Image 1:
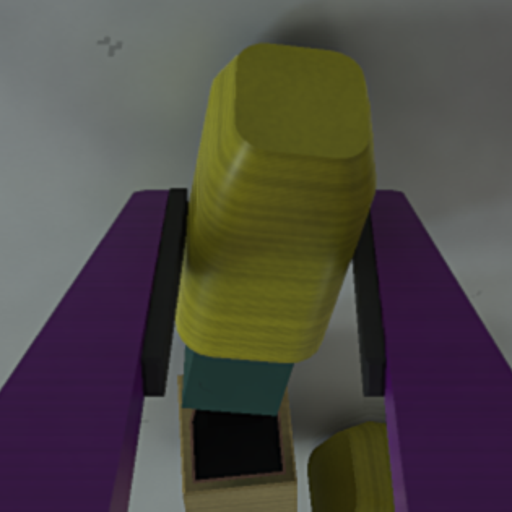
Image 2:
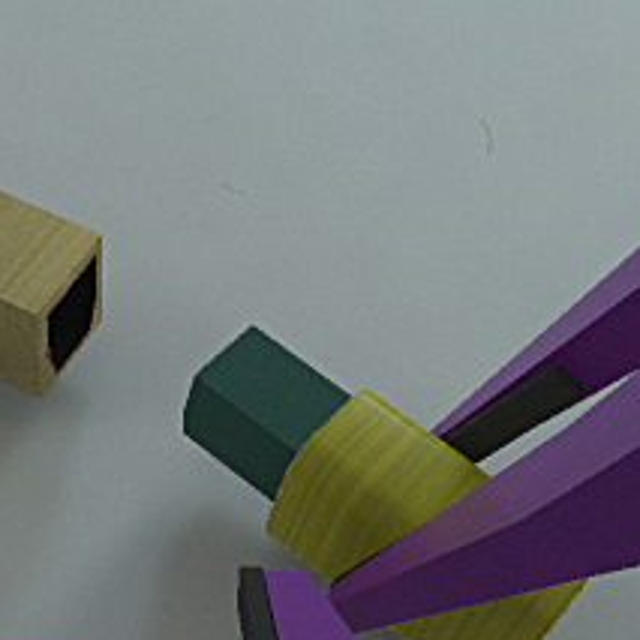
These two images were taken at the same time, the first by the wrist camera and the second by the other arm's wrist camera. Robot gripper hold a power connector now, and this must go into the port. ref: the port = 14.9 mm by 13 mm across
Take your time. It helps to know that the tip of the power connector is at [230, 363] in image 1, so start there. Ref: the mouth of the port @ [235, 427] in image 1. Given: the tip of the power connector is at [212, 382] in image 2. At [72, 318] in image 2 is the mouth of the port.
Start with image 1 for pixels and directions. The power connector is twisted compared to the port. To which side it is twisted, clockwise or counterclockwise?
Clockwise
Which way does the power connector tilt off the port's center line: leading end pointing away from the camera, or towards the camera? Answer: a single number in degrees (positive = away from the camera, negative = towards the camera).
-5.4
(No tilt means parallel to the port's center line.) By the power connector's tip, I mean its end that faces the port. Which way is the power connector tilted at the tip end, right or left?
Left
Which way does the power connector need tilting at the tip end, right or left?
Right
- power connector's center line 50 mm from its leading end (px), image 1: [294, 123]
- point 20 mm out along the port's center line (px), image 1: [230, 370]
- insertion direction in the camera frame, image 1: [0.00, 0.65, 0.76]
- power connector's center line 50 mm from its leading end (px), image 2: [520, 613]
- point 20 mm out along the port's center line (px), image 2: [197, 376]
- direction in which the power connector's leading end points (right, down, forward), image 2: [-0.75, -0.57, 0.34]
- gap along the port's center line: 22.3 mm
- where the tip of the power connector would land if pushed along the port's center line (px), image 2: [72, 318]
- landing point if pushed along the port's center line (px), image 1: [235, 427]
